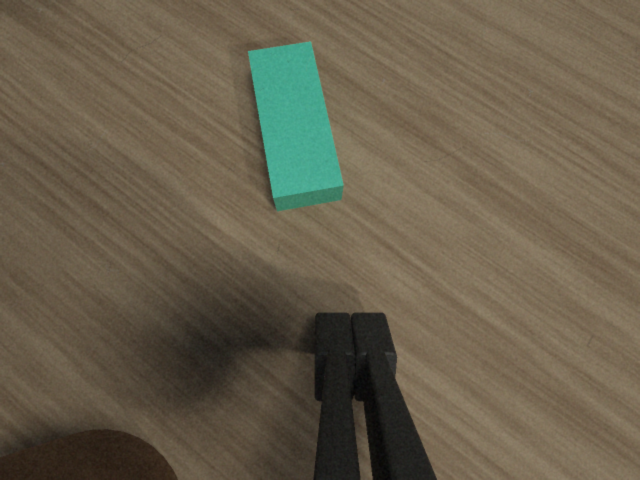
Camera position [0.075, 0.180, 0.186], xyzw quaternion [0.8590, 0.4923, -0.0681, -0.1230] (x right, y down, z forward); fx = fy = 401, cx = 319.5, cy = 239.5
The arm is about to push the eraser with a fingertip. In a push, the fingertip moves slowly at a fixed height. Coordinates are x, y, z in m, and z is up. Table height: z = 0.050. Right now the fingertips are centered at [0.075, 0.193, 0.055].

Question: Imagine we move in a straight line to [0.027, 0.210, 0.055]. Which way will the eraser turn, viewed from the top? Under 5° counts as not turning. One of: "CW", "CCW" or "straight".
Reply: straight
